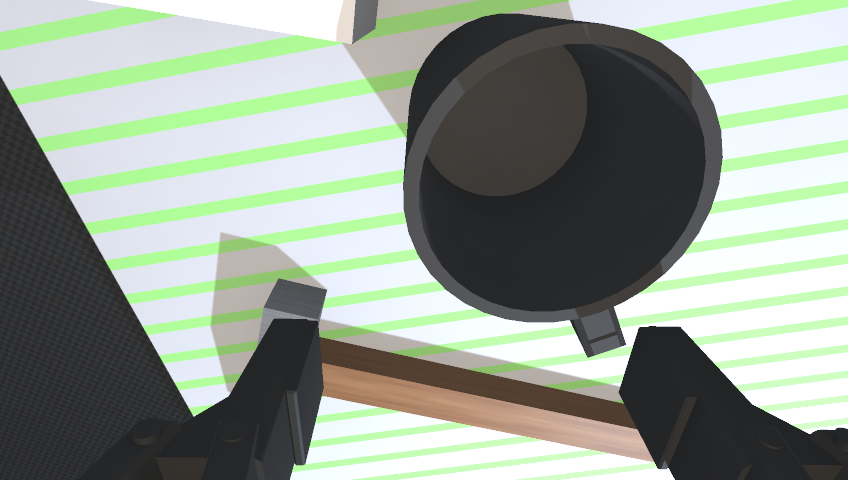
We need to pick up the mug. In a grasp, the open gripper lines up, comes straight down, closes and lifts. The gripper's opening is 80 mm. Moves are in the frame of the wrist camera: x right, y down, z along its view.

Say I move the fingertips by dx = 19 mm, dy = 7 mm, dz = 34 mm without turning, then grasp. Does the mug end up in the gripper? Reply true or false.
false

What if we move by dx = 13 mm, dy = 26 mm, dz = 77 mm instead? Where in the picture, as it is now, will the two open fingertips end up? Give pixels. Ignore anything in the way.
(391, 370) and (577, 374)

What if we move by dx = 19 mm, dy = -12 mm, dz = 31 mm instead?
(401, 293) and (644, 299)

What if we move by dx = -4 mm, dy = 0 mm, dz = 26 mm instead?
(327, 332) and (578, 337)

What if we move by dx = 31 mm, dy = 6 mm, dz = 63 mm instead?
(434, 329) and (634, 333)

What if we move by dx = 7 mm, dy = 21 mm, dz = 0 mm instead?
(348, 435) and (653, 439)

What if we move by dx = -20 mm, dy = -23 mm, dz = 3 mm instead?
(246, 265) and (546, 272)
